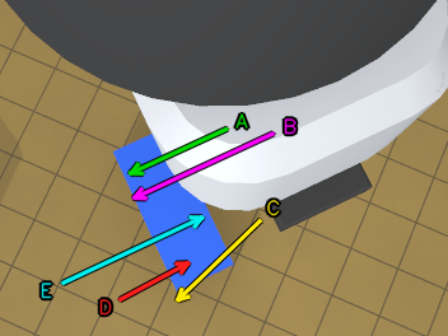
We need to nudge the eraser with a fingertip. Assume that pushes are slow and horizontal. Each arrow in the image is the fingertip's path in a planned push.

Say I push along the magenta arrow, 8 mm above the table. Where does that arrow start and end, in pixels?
From [272, 133] to [134, 197]

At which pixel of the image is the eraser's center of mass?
[173, 209]

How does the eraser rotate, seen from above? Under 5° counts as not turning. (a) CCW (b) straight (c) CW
a
